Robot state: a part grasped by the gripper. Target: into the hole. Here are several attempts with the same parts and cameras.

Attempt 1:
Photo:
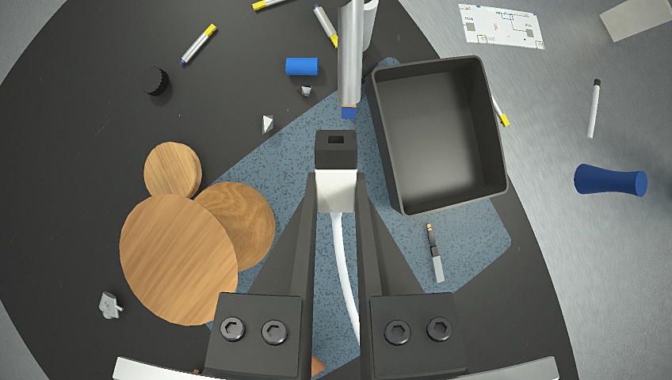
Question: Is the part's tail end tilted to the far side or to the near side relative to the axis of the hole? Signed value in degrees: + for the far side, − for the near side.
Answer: 0
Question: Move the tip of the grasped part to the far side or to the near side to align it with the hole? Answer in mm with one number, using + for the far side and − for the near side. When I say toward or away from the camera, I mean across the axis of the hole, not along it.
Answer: -1
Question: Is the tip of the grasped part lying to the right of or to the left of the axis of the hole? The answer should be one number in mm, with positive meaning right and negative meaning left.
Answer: +4
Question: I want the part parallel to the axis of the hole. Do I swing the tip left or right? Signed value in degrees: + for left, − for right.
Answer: 0
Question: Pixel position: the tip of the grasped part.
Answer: [348, 116]
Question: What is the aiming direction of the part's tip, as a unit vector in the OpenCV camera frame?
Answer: [0.00, 0.79, 0.62]

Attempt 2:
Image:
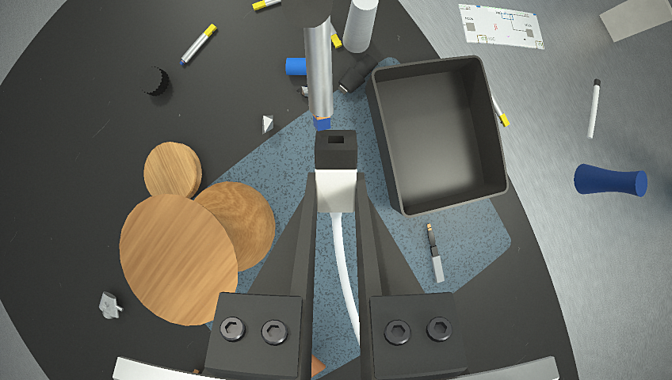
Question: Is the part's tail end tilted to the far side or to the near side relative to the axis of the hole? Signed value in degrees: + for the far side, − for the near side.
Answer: 0
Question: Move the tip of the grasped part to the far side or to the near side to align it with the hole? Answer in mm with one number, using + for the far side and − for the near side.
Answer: -3
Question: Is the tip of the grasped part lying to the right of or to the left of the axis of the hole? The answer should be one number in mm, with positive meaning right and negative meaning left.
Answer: -4
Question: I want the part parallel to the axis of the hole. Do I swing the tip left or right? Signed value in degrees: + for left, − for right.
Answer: +2
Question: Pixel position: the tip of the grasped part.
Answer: [322, 127]
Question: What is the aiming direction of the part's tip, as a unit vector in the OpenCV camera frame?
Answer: [0.03, 0.79, 0.61]

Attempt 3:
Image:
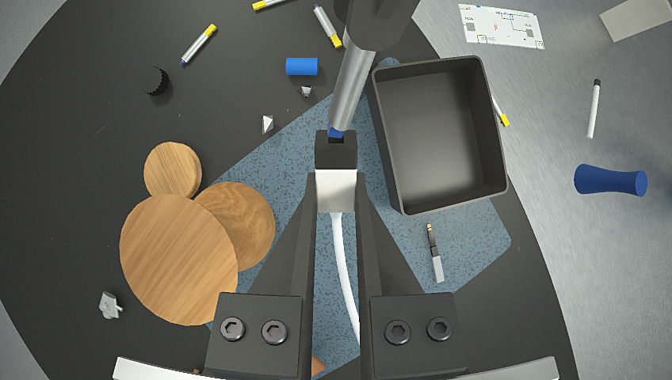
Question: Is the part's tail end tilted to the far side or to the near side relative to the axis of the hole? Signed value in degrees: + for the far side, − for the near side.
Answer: -13
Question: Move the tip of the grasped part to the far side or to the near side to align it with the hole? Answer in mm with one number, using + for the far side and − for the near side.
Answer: +1
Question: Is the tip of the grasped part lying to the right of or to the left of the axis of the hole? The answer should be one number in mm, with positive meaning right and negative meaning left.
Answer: -1
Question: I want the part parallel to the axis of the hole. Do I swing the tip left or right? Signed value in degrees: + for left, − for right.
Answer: -14
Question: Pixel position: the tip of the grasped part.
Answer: [334, 133]
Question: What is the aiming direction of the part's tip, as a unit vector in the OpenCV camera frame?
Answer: [-0.24, 0.61, 0.76]

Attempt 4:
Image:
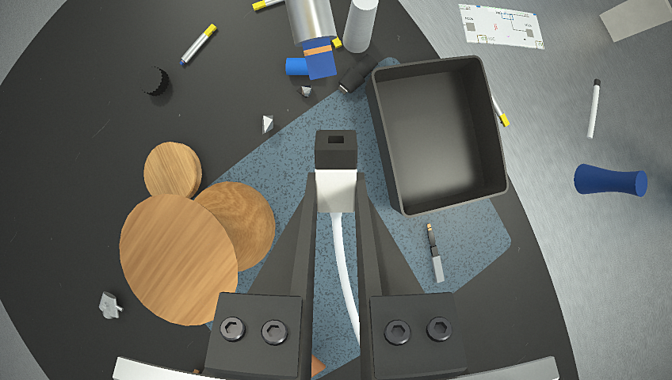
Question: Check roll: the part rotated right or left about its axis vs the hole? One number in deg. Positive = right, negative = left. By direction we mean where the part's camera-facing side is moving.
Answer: +2
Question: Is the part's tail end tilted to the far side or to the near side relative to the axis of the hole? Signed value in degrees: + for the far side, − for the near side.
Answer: +16
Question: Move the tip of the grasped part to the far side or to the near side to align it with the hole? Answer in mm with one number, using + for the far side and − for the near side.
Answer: +35
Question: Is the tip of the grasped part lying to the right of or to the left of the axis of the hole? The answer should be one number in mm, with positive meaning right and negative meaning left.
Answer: -2
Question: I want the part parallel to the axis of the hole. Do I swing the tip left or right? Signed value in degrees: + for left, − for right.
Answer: +11
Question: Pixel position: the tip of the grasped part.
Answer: [323, 77]
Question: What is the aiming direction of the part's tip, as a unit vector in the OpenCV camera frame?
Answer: [0.20, 0.91, 0.37]

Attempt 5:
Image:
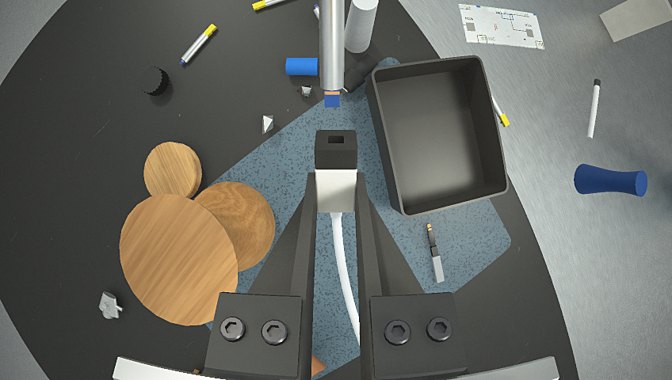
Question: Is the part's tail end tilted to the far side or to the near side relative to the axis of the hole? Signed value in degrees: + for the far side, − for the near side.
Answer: +6
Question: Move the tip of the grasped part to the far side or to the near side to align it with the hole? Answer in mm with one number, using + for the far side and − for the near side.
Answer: 0
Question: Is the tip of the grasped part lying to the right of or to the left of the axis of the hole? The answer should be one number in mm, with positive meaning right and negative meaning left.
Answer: -1
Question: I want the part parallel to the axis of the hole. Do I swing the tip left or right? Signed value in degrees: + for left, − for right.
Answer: 0
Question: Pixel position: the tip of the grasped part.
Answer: [332, 105]
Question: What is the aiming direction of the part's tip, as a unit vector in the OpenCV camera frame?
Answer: [0.00, 0.84, 0.54]

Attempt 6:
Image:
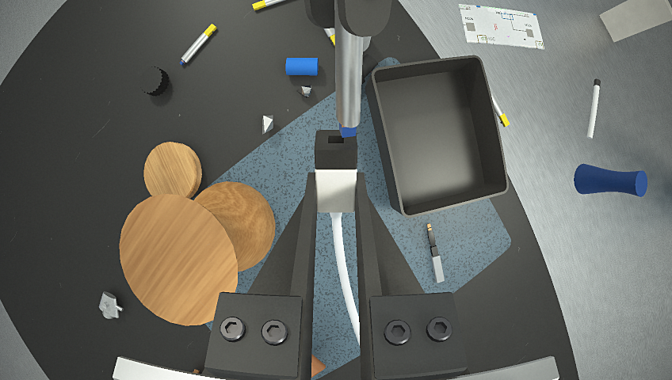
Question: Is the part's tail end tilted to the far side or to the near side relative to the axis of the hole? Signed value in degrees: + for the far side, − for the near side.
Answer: -8
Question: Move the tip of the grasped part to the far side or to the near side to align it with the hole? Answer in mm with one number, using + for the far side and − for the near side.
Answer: 0
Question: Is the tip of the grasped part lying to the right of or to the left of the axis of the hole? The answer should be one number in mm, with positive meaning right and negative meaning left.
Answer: +3
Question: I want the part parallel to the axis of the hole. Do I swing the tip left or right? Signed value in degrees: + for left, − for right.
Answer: 0
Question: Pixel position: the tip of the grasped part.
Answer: [347, 133]
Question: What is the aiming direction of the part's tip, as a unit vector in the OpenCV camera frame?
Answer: [0.01, 0.69, 0.73]

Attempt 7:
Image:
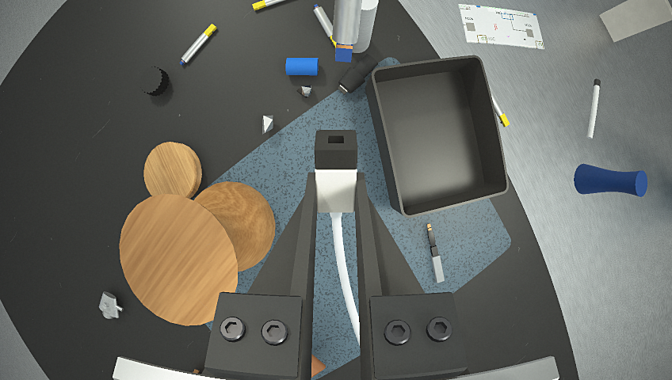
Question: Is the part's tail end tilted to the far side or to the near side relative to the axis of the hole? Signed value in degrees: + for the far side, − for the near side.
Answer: -4
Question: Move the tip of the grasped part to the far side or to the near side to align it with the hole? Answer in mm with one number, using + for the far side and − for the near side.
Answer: +1
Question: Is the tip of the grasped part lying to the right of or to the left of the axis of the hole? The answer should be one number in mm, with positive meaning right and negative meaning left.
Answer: +2
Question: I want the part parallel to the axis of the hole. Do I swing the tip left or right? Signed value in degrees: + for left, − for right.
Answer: -4
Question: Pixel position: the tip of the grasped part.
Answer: [342, 59]
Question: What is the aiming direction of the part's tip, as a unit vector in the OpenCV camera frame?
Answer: [-0.08, 0.73, 0.67]
